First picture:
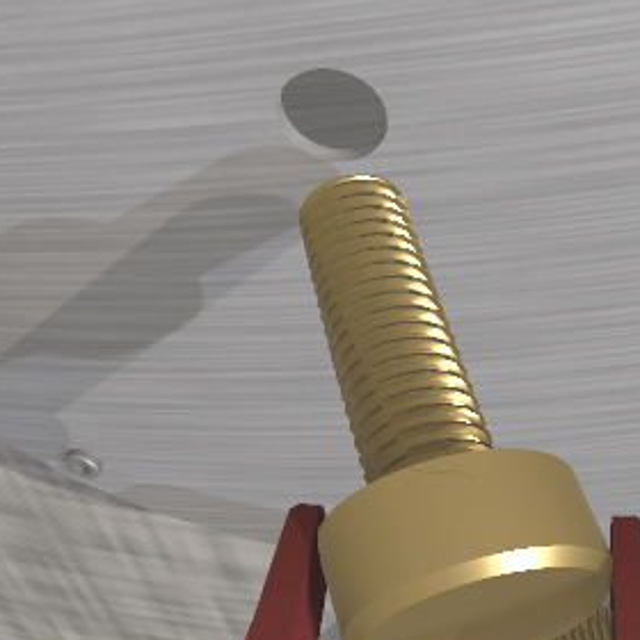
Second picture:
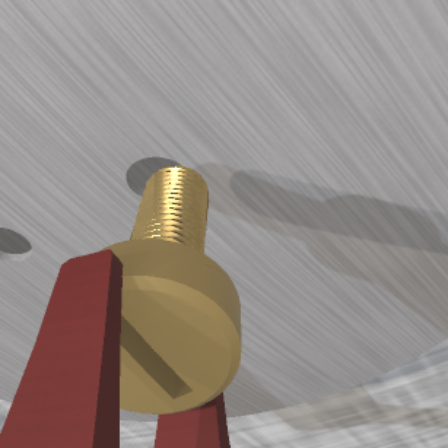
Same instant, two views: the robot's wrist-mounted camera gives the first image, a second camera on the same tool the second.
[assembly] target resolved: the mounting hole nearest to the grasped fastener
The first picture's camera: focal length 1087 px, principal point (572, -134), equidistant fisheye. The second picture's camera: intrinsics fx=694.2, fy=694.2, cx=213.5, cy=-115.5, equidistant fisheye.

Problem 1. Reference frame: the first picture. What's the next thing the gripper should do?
Swing the grasped fastener's rear end 22° to the left, pivoting on its tip. Move the grasped fastener 5.0 mm to the left and 5.0 mm toward the viewer. Then guide it straight in.
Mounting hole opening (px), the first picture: (331, 116)
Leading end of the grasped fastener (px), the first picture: (351, 210)
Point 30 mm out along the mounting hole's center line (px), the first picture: (271, 303)
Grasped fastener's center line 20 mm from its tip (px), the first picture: (394, 356)
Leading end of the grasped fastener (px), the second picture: (177, 193)
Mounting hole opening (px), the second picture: (157, 179)
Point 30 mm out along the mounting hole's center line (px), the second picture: (147, 302)
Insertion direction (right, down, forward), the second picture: [0.00, -0.37, 0.93]
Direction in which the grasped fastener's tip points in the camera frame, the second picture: [0.03, 0.00, 1.00]
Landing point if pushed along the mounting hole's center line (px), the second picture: (179, 160)
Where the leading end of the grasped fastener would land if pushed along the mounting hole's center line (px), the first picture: (364, 162)
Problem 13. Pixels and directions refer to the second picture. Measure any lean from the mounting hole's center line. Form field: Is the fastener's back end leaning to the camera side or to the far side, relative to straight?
The back end leans 22° to the camera side.
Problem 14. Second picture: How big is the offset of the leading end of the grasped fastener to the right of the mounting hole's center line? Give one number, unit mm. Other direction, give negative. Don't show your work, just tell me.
3.9
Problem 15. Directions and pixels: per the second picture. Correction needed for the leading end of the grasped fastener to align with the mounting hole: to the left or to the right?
Left
